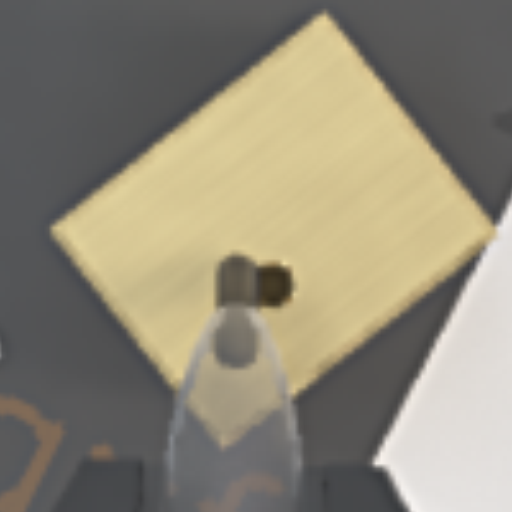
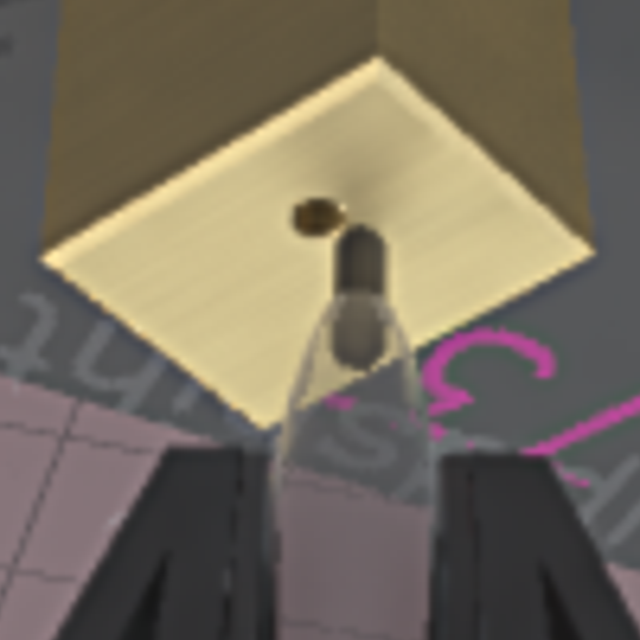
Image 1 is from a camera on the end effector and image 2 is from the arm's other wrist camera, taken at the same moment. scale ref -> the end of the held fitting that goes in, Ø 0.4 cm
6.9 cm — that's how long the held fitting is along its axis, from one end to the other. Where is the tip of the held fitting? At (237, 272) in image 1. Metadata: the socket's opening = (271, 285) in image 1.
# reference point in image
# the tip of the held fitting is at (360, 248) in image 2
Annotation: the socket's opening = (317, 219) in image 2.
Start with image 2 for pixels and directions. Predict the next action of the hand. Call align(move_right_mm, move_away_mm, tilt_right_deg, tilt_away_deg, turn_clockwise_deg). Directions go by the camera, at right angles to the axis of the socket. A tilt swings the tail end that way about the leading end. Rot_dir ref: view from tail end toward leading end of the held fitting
align(-3.2, -1.3, 1, 22, 0)
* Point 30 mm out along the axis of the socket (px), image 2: (320, 535)
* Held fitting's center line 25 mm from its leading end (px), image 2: (357, 404)
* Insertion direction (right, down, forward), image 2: [0.01, -0.71, 0.70]
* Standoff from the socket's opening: 1.8 mm
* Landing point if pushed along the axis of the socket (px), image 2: (359, 231)
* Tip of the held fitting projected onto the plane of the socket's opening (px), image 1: (238, 271)
